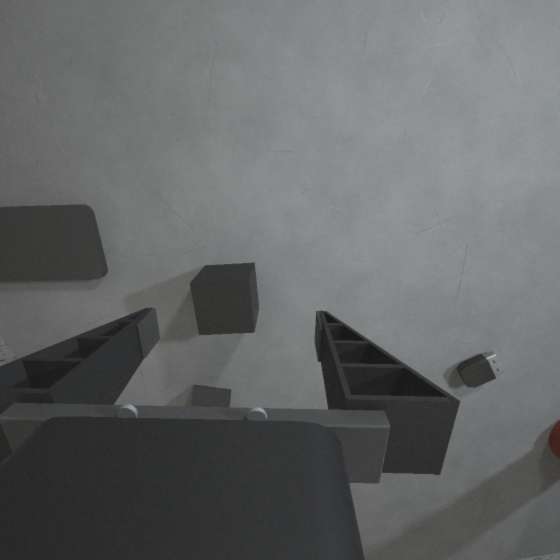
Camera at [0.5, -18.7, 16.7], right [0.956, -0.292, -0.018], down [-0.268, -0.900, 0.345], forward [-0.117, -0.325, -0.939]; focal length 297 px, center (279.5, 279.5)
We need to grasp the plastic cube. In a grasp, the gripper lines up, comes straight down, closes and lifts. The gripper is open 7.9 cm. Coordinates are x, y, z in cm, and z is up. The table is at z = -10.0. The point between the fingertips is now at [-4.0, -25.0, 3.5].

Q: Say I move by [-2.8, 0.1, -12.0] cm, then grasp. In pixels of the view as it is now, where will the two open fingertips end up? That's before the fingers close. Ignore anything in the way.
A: [183, 265] and [272, 267]

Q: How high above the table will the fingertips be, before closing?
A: 1.6 cm

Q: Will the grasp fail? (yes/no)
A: no
